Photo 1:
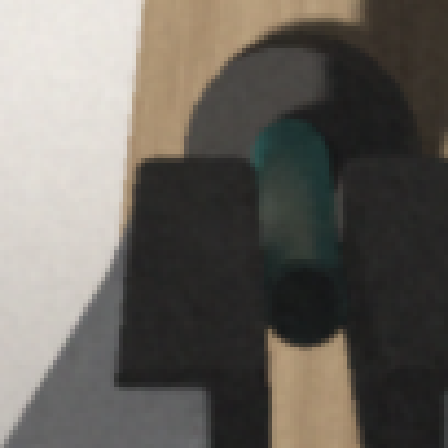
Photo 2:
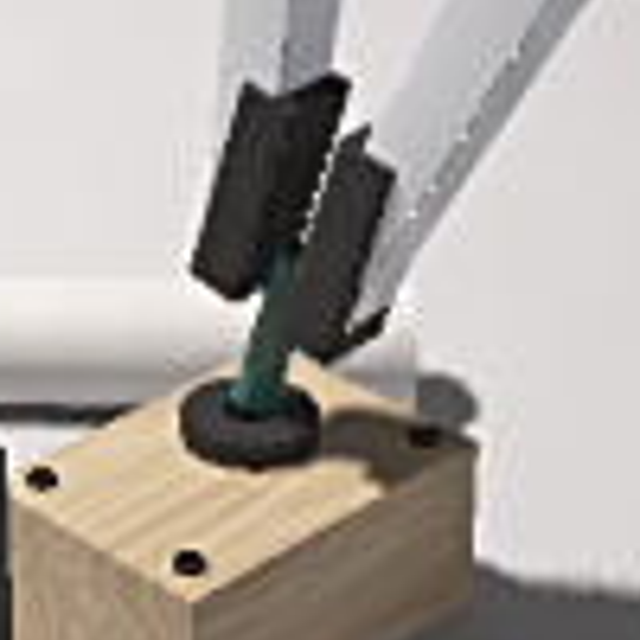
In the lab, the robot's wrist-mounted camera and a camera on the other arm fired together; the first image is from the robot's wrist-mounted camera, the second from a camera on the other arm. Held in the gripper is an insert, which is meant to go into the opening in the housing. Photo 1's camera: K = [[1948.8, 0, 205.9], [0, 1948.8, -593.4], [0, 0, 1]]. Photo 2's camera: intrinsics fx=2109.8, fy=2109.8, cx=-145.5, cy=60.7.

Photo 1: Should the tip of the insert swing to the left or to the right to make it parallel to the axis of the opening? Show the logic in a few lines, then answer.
Tip at (289, 156)
20 mm back along its center line: (300, 259)
If it were straight, that would be at (222, 253)
The difference has a component of 75.8 px to the right
At about 13.01 px/mm, that's 75.8 / 13.01 = 5.8 mm
Its tail end leans asin(5.8 / 20) = 17° that way, so its tip points to the left
So: right
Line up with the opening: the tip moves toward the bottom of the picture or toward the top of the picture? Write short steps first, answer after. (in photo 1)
Tip at (289, 156), opening at (296, 166)
Gap along the axis ≈ 1.1 mm
Pushed straight in, it lands at (292, 152)
Its miss has a component of 13.6 px toward the top of the picture
Scale that way ≈ 11.75 px/mm
Offset = 13.6 / 11.75 = 1.2 mm
So: down
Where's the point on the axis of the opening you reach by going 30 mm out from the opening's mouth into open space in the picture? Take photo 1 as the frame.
(191, 321)
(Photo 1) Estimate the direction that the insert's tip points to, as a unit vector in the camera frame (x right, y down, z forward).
[0.00, 0.00, 1.00]
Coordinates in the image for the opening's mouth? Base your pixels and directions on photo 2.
(250, 408)
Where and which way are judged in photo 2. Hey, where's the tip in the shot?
(253, 398)
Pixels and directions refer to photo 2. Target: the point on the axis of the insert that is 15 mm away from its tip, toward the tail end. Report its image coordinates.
(279, 318)
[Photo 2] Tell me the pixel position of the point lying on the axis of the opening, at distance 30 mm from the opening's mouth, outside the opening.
(252, 219)
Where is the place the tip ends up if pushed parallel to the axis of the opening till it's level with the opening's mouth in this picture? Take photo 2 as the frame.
(253, 405)
